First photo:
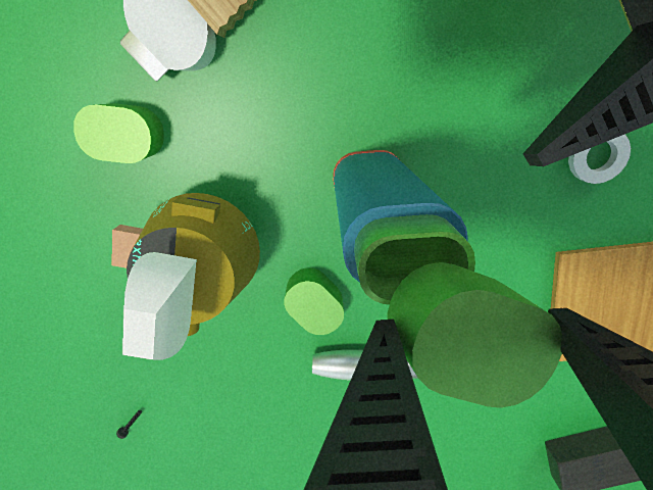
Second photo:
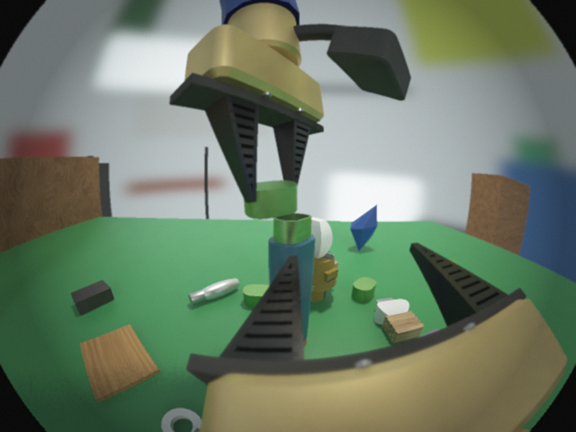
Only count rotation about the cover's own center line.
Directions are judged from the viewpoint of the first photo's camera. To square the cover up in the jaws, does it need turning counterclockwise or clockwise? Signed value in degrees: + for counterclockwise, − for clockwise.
25.9
